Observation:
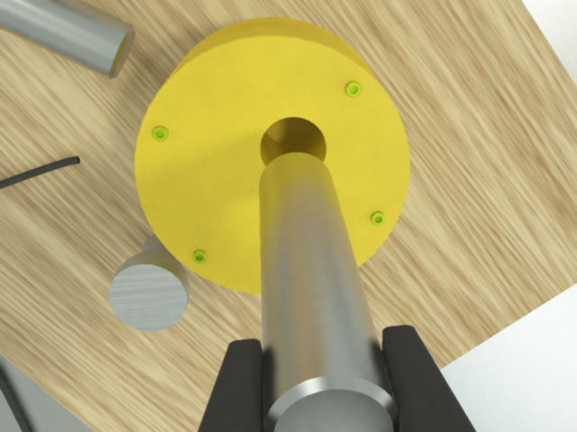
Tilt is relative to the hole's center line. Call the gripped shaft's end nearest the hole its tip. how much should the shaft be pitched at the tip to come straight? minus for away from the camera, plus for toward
-3°
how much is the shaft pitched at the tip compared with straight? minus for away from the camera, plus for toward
+3°
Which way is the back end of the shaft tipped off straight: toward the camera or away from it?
The back end is tipped away from the camera.
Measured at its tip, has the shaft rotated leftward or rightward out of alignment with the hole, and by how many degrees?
Leftward, 2°
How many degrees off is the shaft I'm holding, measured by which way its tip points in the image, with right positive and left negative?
-2°
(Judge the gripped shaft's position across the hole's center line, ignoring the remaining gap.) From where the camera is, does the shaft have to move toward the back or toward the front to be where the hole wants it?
front
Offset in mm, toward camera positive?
-2.2 mm
